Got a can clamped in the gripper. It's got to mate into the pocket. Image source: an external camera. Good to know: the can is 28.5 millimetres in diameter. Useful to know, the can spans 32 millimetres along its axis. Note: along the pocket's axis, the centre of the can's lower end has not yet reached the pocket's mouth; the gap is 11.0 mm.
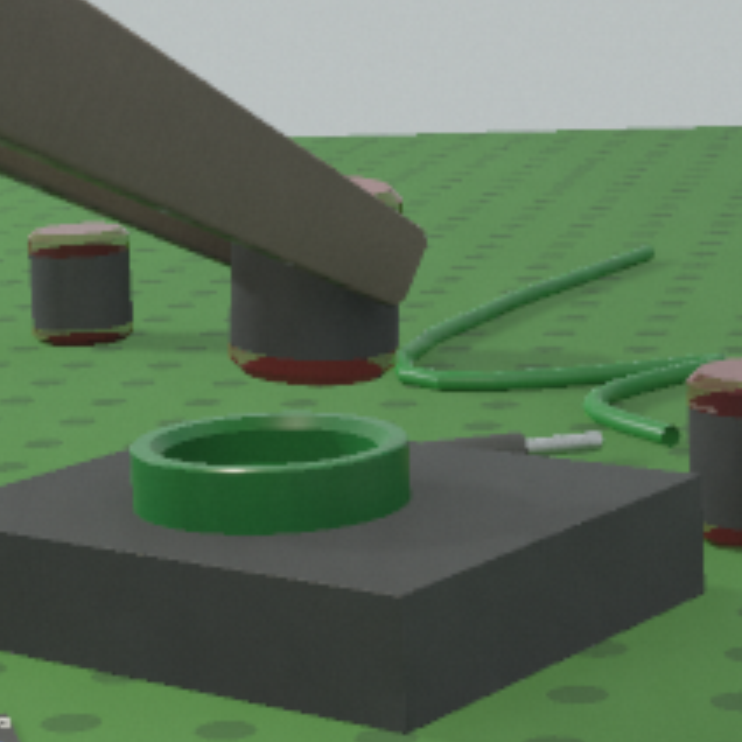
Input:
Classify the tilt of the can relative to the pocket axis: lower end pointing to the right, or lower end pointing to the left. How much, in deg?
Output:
4 degrees left
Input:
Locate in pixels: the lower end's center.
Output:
(312, 369)
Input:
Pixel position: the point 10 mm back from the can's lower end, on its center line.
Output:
(314, 312)
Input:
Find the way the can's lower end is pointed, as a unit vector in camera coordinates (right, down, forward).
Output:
[-0.01, 0.98, 0.17]
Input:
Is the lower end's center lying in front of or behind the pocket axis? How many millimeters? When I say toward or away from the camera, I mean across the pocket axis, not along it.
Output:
Can't tell exactly from this view: somewhere between 1 mm behind and 13 mm behind. A closer look or another angle would help.
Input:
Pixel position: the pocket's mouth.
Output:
(268, 439)
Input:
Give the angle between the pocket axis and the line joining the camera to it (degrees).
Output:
78
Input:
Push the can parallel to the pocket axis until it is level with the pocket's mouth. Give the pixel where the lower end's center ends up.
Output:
(315, 432)
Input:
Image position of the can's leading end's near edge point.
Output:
(314, 386)
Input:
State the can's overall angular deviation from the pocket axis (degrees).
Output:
5
